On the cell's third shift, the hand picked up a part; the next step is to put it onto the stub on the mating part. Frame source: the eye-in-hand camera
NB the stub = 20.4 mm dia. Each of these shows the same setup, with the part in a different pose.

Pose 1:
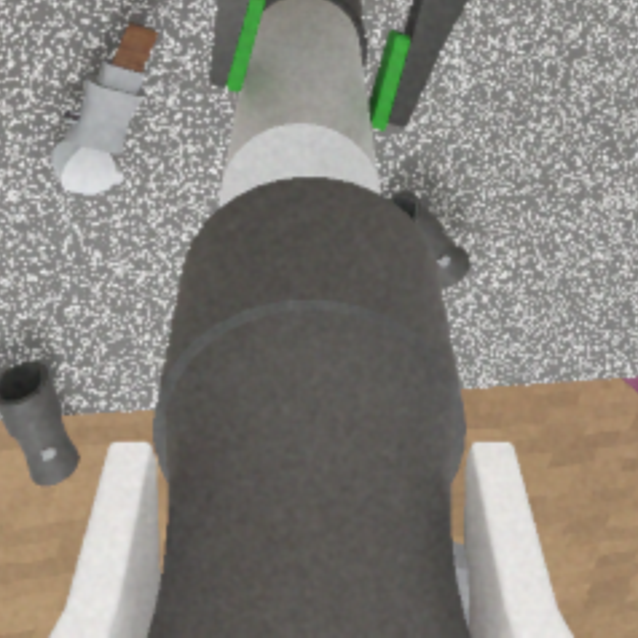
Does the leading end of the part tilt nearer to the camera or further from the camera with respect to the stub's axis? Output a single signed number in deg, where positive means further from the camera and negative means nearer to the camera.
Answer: -5.3
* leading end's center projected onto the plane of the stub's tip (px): (310, 188)

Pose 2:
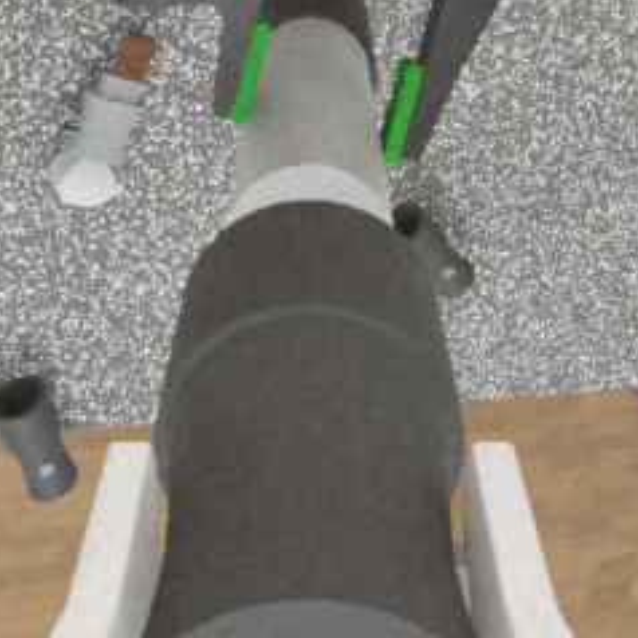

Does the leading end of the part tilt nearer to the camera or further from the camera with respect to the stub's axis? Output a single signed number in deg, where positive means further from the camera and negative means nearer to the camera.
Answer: 0.0
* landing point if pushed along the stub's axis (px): (309, 245)

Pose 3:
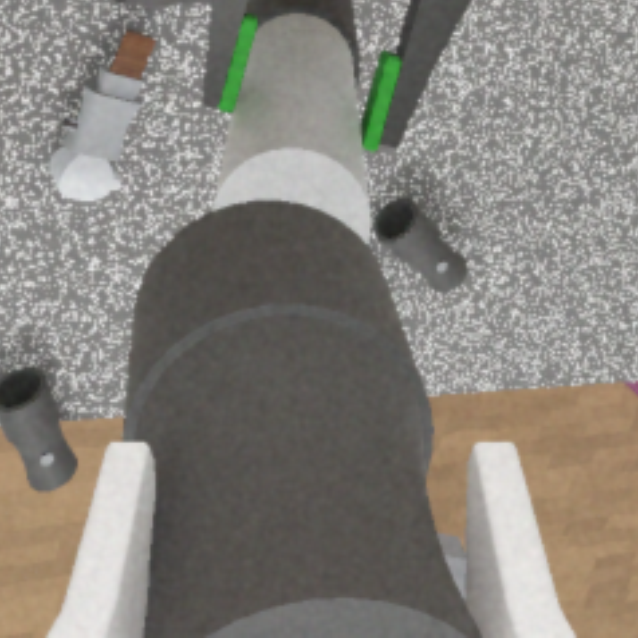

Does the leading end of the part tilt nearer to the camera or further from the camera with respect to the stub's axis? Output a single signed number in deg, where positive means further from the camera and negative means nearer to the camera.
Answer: 0.4
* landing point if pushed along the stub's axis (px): (271, 209)

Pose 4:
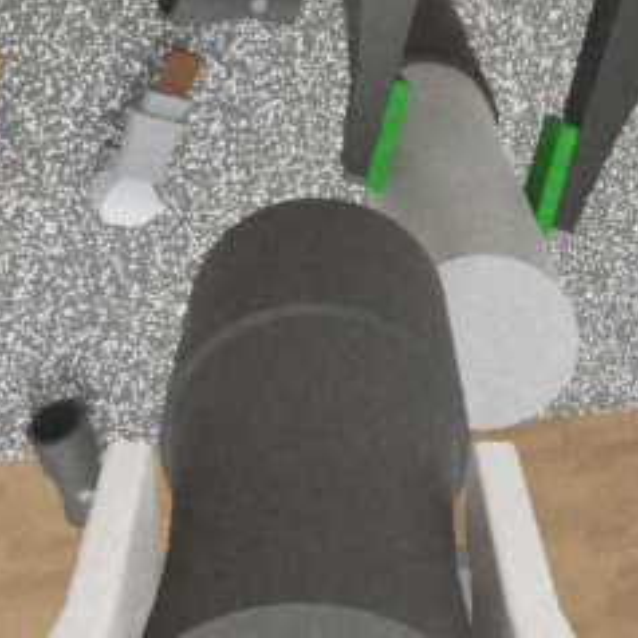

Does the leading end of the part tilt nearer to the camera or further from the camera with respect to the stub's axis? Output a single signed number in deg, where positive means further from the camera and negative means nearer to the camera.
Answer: -0.2
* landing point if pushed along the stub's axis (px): (317, 315)

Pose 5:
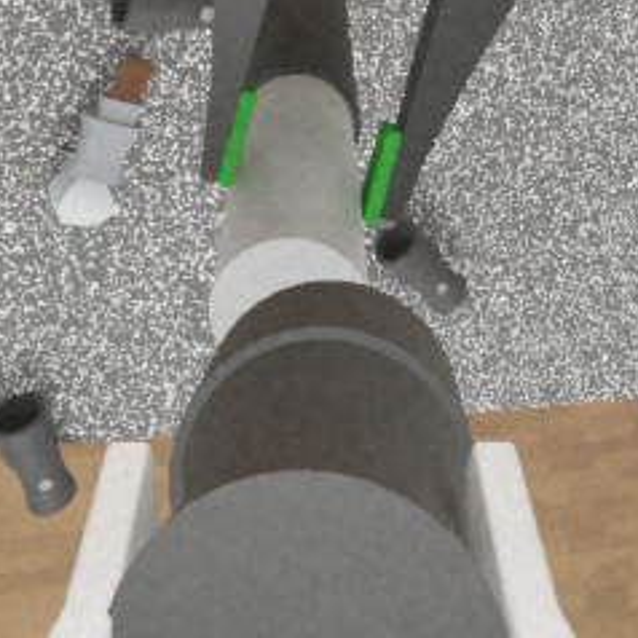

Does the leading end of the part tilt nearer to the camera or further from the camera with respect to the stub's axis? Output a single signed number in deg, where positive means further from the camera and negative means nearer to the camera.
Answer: 16.5
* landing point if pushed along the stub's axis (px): (327, 293)

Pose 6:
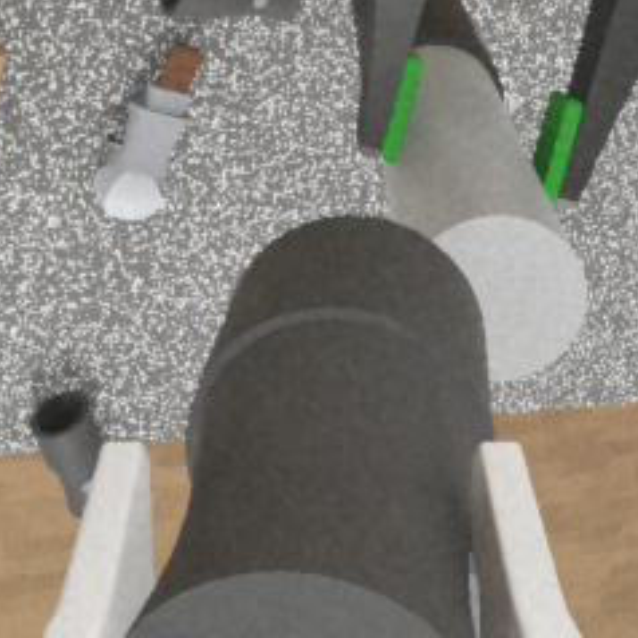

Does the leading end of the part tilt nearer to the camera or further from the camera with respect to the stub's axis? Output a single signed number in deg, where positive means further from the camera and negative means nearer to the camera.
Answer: 4.4
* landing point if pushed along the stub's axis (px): (352, 298)

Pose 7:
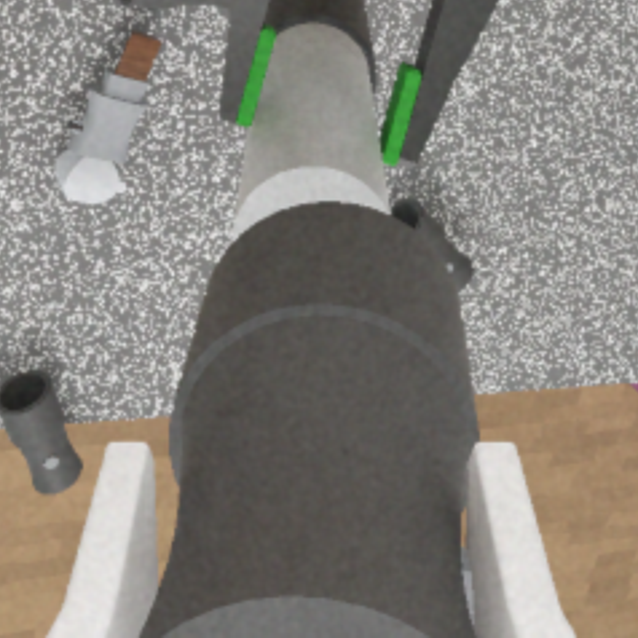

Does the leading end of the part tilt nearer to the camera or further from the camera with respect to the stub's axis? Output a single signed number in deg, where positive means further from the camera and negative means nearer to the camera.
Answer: 0.6
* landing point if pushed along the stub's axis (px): (328, 221)

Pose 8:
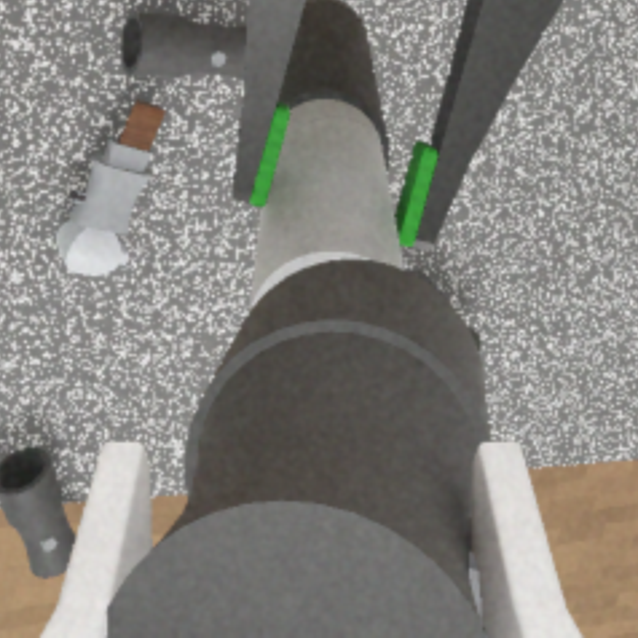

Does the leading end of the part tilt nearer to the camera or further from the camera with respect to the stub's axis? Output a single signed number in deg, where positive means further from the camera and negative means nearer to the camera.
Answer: 9.8
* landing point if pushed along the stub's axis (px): (349, 301)
